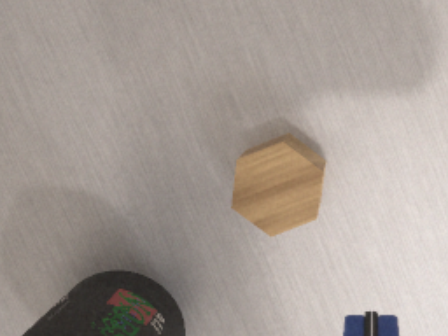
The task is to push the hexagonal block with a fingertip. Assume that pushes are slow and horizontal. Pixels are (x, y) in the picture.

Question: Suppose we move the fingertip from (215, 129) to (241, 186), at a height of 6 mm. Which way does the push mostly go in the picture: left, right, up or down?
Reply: down

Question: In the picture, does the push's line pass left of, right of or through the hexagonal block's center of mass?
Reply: Left of it

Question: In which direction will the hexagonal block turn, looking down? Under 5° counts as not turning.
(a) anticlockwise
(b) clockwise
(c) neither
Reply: a
